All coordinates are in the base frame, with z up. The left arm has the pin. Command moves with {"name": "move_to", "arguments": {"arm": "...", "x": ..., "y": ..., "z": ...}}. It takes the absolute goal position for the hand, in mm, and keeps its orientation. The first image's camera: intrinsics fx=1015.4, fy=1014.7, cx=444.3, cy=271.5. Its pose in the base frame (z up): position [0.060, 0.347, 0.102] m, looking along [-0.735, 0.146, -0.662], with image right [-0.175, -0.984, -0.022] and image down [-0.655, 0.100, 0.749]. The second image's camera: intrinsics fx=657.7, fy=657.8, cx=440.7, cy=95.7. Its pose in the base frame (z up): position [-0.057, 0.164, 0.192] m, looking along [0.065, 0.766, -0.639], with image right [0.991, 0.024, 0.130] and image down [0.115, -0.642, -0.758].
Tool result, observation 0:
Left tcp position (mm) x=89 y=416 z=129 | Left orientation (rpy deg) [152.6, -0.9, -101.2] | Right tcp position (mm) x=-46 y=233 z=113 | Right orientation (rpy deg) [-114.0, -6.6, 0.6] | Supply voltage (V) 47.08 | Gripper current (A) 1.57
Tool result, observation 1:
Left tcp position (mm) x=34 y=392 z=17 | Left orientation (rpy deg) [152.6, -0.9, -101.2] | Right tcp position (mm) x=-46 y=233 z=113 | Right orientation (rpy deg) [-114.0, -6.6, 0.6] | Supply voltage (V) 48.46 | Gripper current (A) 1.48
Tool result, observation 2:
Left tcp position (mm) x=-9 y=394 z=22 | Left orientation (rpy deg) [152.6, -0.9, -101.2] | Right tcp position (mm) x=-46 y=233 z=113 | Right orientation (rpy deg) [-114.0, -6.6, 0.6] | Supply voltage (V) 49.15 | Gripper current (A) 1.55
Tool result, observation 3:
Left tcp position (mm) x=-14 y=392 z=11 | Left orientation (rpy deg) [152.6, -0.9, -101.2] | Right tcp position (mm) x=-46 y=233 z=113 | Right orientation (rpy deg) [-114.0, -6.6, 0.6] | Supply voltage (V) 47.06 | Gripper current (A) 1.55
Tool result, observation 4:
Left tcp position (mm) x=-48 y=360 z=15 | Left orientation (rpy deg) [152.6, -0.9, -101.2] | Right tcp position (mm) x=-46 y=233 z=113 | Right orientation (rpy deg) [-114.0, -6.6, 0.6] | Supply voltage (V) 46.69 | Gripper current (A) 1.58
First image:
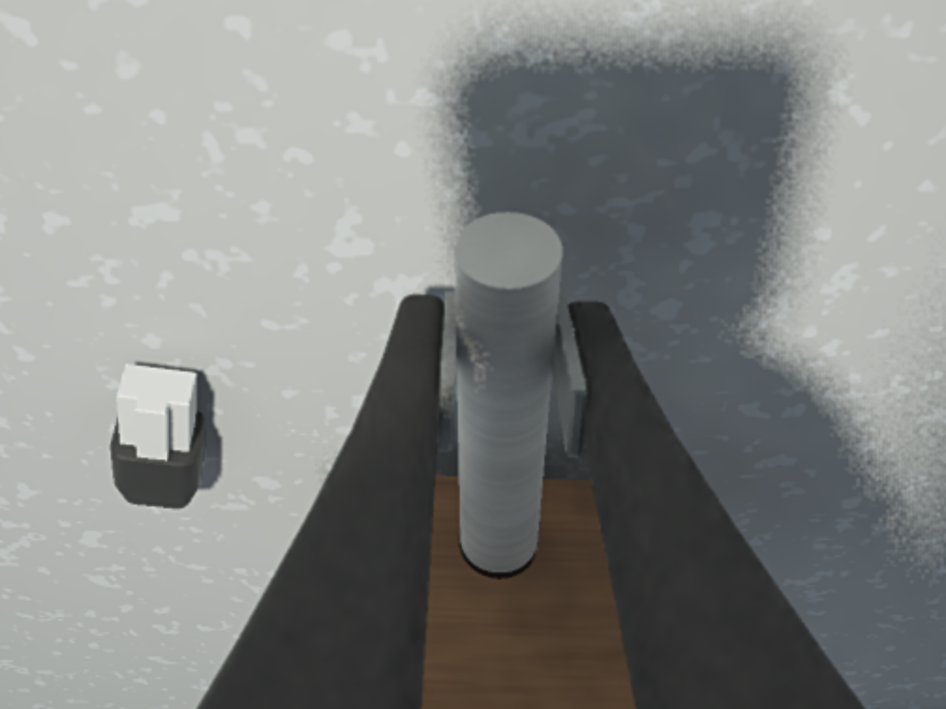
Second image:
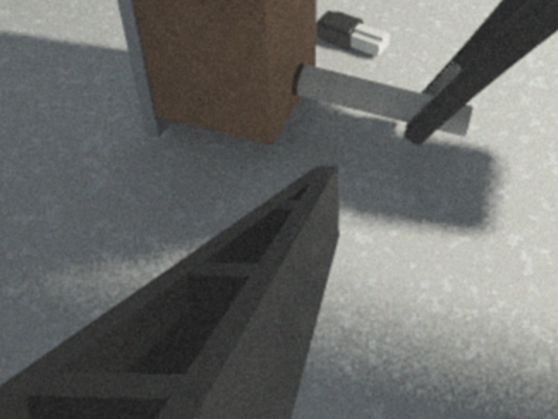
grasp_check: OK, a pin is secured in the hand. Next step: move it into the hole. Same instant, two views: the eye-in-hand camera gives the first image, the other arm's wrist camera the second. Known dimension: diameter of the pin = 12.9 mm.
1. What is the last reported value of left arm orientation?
[152.6, -0.9, -101.2]
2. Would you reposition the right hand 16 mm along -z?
{"name": "move_to", "arguments": {"arm": "right", "x": -46, "y": 233, "z": 97}}
